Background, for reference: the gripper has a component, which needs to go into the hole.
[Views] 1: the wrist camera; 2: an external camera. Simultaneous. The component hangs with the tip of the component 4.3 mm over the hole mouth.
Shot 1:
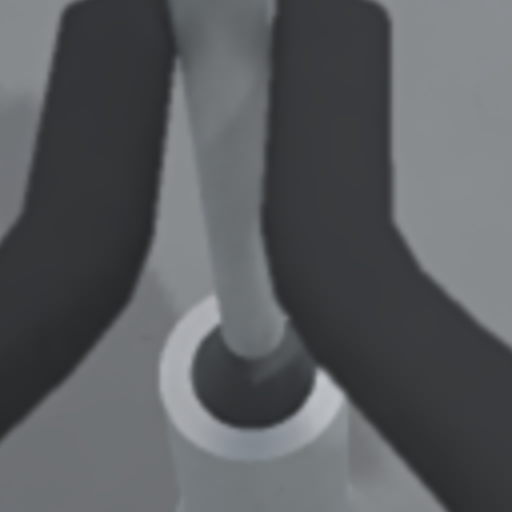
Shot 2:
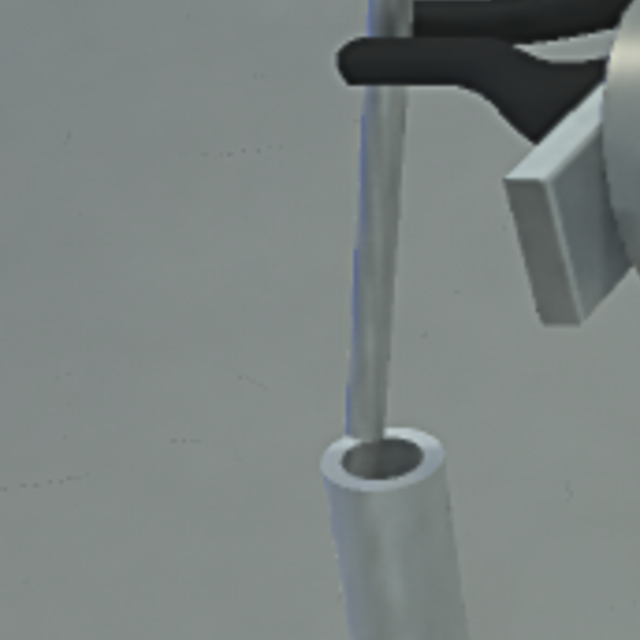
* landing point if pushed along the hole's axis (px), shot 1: x=254, y=348
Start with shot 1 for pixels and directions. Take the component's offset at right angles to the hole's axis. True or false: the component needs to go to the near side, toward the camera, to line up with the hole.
True
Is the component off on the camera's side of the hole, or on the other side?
the other side
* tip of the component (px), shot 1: x=252, y=327
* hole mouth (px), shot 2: x=382, y=458
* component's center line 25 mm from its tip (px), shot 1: x=244, y=240
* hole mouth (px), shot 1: x=254, y=370
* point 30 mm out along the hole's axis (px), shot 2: x=355, y=275
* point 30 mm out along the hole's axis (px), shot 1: x=239, y=206
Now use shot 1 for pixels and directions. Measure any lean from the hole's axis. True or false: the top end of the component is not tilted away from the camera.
True
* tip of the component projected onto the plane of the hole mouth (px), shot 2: x=368, y=456
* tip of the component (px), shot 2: x=364, y=430
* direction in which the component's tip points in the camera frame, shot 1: [-0.03, 0.48, 0.87]
